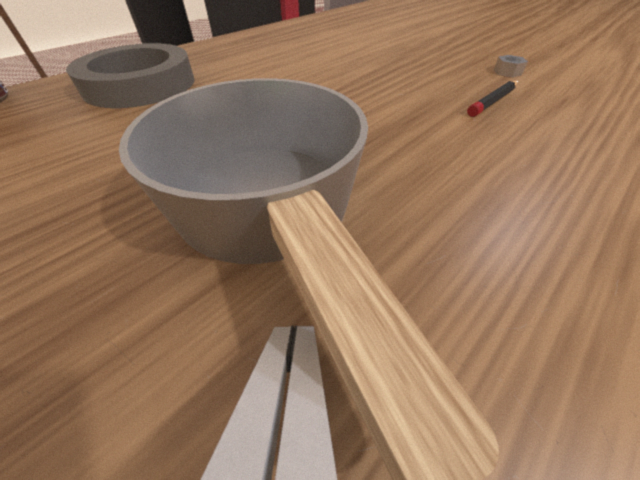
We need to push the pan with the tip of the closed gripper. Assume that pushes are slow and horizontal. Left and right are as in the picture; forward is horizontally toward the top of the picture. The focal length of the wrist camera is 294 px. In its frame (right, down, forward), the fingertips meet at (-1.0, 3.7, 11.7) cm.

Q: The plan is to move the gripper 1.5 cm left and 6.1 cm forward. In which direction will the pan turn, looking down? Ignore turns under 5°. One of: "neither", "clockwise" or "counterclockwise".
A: neither

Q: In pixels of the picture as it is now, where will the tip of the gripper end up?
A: (273, 224)
